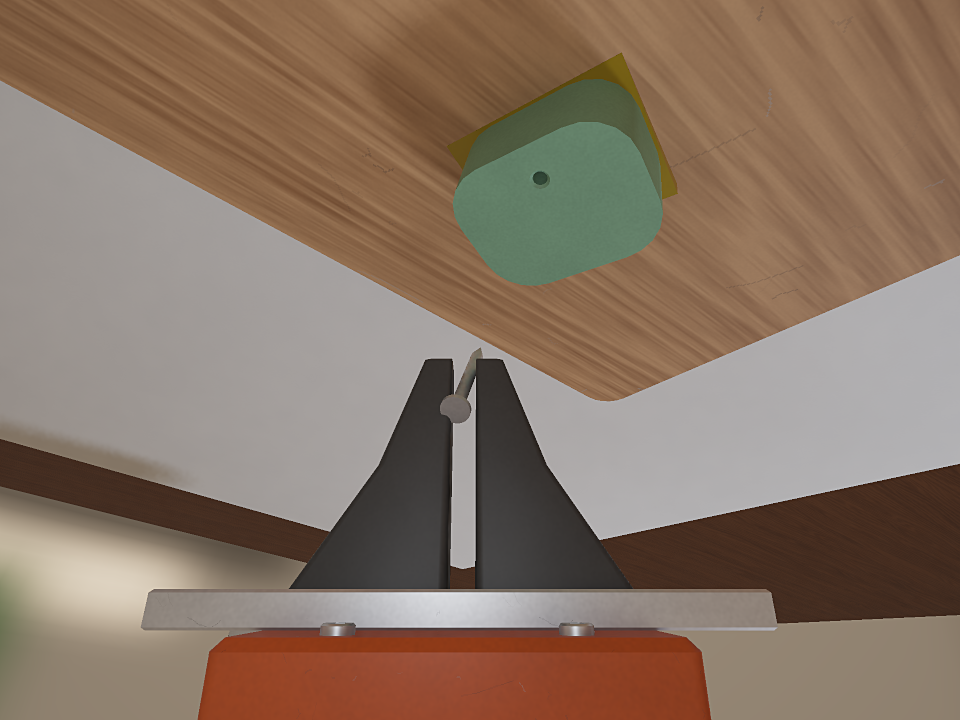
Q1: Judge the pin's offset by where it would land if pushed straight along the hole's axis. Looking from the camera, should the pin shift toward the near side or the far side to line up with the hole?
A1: Near side
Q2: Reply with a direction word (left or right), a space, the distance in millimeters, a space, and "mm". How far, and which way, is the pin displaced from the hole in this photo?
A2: left 4.9 mm
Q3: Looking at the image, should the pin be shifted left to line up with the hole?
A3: No
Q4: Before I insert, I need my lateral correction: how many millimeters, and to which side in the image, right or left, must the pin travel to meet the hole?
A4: 4.9 mm, right
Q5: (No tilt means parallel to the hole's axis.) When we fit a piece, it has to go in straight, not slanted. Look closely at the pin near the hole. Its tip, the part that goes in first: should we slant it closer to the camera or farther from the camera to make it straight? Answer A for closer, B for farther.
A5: A
